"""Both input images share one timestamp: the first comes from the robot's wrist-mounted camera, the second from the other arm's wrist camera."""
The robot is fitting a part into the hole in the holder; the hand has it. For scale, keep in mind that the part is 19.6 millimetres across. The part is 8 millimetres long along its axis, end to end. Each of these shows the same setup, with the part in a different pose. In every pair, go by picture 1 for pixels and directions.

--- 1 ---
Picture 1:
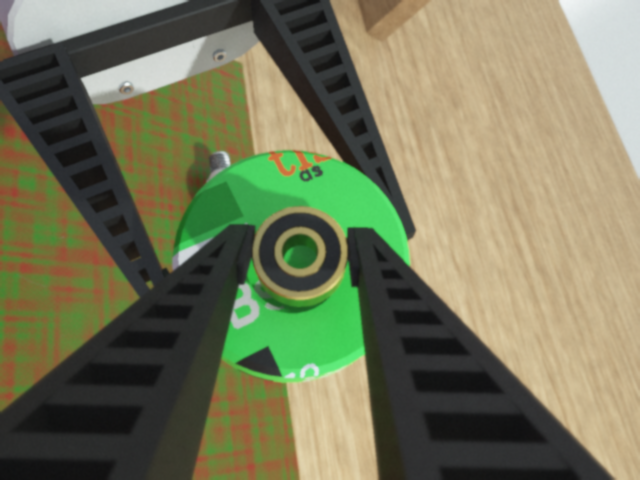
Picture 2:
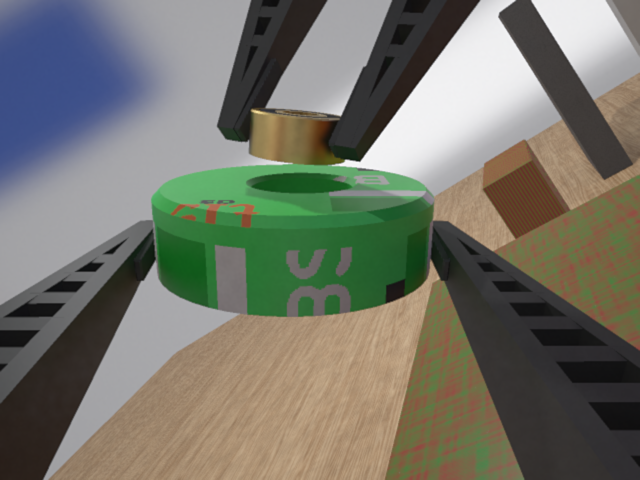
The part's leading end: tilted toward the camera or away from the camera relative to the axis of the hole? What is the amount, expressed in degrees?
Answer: away, 3°
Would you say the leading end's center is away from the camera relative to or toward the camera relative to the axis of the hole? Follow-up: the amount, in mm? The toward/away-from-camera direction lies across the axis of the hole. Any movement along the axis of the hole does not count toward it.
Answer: toward, 1 mm
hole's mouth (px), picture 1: (292, 263)
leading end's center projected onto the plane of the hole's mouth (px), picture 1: (299, 268)

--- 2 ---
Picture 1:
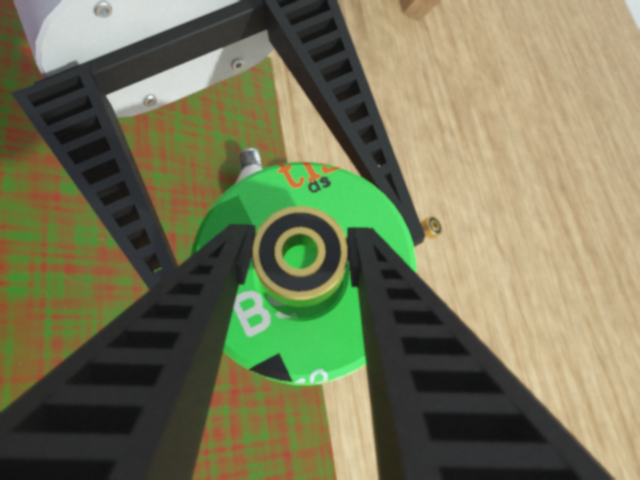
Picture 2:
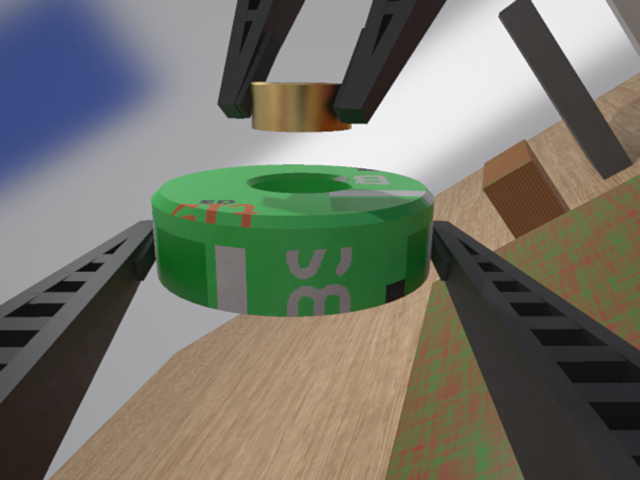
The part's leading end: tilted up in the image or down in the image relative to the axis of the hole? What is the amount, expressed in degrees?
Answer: 0°
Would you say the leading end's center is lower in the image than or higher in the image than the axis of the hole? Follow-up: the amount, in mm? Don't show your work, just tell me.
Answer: 0 mm
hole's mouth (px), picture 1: (301, 273)
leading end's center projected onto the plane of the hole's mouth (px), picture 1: (301, 273)
